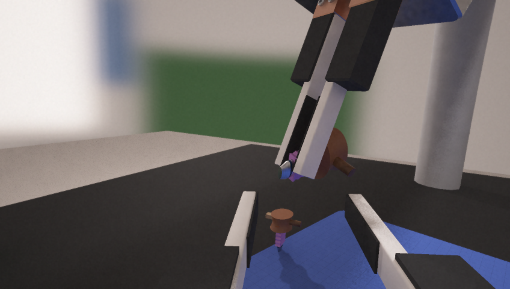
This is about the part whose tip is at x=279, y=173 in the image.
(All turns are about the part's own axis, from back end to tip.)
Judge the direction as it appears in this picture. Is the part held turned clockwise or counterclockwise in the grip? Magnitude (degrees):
22° clockwise
